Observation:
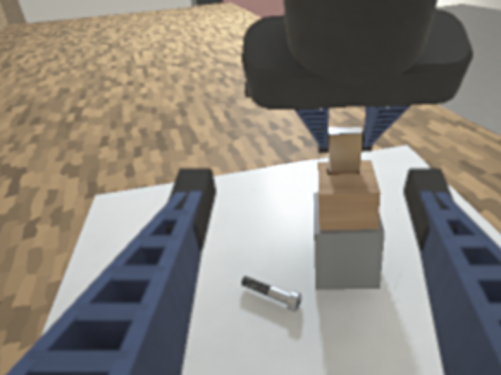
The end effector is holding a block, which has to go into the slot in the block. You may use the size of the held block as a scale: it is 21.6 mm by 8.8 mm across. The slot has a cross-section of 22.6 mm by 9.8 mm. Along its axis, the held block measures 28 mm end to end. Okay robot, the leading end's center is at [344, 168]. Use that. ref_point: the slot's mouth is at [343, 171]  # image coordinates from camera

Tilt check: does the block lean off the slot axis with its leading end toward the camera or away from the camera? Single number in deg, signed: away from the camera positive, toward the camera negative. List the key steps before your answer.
If it were straight, the block would be seen about 58° from end-on
It's seen about 60° from end-on
Its top leans 60 - 58 = 2° away from the camera, so its leading end points toward the camera
Answer: -2
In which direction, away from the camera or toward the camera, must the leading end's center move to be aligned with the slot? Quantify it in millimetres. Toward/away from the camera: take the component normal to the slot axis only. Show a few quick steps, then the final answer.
Leading end at [344, 168], slot at [343, 171]
Gap along the axis ≈ 2.5 mm
Pushed straight in, it lands at [344, 171]
Its miss has a component of 0.4 px toward the camera
Scale that way ≈ 0.78 px/mm
Offset = 0.4 / 0.78 = 0.5 mm
Answer: Away, 0.5 mm
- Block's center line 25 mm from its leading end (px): [345, 135]
